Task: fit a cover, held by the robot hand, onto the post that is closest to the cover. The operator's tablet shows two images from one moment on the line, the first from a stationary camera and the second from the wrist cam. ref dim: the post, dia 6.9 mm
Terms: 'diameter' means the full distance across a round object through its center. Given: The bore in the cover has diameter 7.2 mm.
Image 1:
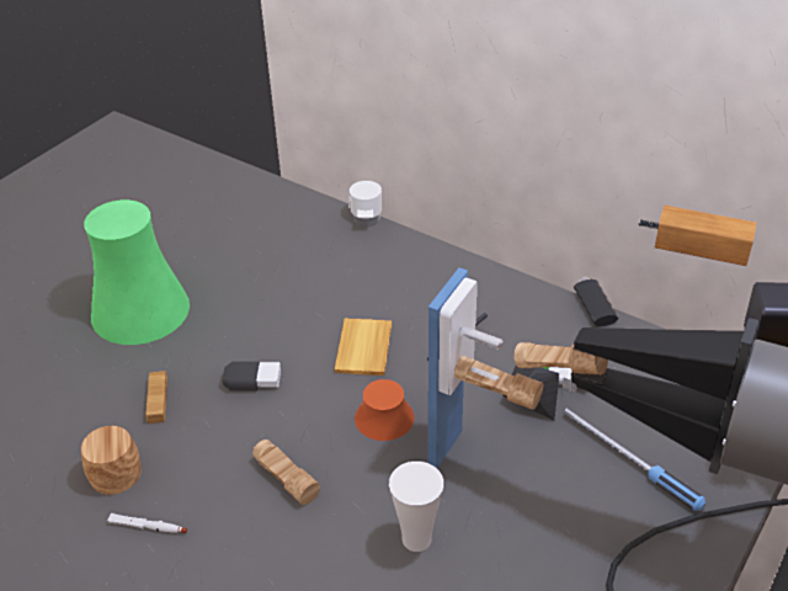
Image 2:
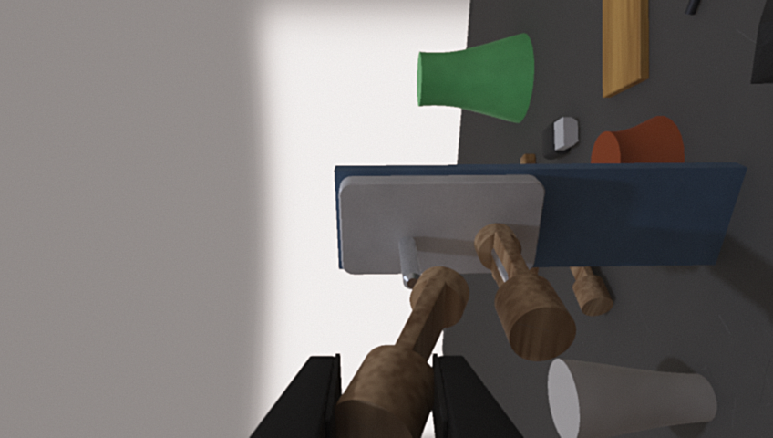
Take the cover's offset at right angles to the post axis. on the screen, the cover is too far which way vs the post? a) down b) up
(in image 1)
a
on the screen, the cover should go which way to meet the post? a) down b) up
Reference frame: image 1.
b
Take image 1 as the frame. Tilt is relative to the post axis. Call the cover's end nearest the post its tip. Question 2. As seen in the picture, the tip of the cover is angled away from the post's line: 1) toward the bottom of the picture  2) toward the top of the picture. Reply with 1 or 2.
1
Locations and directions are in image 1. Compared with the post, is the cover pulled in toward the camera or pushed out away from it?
Pushed out
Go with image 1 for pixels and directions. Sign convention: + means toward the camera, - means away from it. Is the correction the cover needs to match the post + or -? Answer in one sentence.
The correction is +.
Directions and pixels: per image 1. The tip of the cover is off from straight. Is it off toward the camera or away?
away
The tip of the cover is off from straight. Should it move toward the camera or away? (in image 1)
toward
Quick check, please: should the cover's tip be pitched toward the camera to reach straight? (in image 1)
Yes
